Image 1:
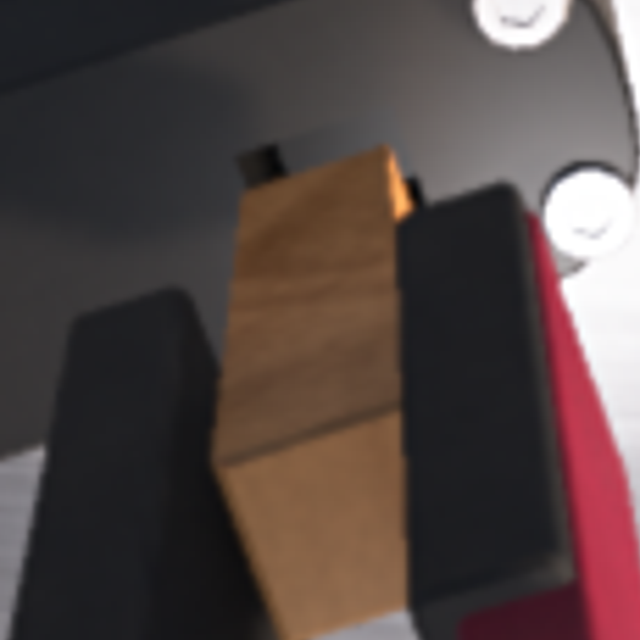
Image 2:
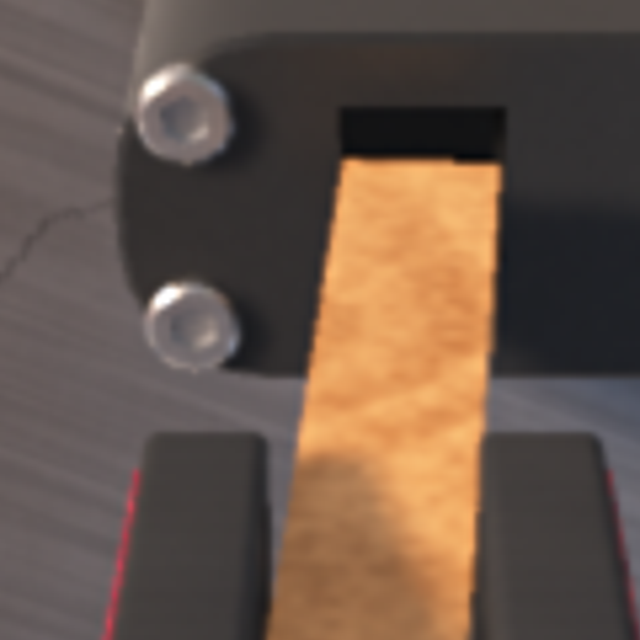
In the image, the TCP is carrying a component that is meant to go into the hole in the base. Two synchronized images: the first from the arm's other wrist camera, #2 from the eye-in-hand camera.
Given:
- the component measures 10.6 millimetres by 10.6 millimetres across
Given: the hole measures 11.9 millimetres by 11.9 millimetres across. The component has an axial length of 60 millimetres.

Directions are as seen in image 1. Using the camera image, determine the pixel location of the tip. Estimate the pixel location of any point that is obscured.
(339, 237)
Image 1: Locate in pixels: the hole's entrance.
(340, 205)
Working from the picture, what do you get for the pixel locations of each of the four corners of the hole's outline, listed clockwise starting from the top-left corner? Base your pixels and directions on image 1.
(234, 155), (392, 104), (445, 254), (290, 303)
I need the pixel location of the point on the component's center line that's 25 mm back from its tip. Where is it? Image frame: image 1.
(342, 335)
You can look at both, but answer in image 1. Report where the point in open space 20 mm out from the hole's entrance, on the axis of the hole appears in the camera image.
(331, 305)
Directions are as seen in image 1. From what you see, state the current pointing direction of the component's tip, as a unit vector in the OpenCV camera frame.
[-0.01, -0.29, 0.96]
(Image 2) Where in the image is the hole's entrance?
(422, 185)
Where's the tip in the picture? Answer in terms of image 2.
(421, 227)
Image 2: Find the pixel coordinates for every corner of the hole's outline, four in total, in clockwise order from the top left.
(339, 107), (507, 107), (503, 260), (340, 260)
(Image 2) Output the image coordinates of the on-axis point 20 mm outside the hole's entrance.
(427, 305)
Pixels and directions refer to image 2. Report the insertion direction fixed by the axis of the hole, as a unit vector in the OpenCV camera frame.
[0.00, -0.52, 0.85]
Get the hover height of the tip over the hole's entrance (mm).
7.3
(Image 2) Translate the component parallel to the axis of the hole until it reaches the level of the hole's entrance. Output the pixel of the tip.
(419, 186)
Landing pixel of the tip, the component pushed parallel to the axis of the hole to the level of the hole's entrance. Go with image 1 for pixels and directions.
(342, 203)
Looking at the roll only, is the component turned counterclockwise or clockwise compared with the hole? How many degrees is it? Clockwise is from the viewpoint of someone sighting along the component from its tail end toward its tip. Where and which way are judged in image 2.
0°
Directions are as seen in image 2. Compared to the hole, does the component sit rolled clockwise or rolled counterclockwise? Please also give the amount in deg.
0°
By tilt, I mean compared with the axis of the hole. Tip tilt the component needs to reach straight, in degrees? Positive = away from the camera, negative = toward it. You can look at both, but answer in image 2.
+5°
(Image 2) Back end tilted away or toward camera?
away
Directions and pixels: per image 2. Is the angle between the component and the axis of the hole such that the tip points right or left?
right
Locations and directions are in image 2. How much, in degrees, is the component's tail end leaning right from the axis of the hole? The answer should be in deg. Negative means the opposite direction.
-4
